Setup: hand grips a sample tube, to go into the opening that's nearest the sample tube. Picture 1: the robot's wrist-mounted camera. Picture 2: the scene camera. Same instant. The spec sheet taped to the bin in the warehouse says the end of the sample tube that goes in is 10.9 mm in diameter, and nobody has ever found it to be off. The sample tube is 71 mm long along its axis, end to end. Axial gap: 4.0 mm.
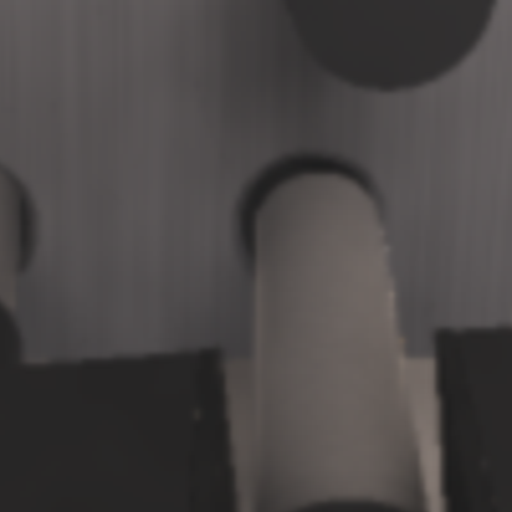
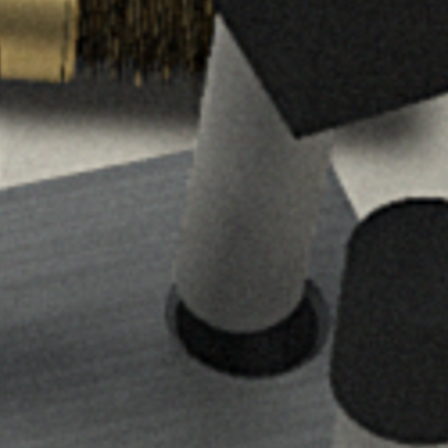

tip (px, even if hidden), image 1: (318, 228)
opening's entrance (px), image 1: (309, 225)
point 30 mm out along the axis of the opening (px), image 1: (350, 370)
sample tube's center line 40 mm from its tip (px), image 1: (335, 450)
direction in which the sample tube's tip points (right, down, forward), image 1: [0.00, -0.45, 0.89]
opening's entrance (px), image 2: (247, 316)
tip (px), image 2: (237, 284)
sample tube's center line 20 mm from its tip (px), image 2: (266, 131)
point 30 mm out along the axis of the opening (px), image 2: (279, 65)
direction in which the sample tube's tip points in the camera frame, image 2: [-0.07, 0.66, 0.75]
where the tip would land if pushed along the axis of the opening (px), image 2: (233, 316)
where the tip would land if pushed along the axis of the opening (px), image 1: (313, 212)
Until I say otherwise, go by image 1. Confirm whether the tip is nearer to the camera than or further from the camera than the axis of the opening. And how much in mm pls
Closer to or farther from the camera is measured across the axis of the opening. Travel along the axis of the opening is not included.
nearer, 1.1 mm
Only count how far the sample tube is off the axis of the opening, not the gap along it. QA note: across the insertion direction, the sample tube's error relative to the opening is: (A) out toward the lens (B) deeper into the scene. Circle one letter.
A
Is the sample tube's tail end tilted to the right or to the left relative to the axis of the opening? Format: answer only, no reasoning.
left
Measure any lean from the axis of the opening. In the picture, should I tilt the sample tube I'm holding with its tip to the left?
Yes
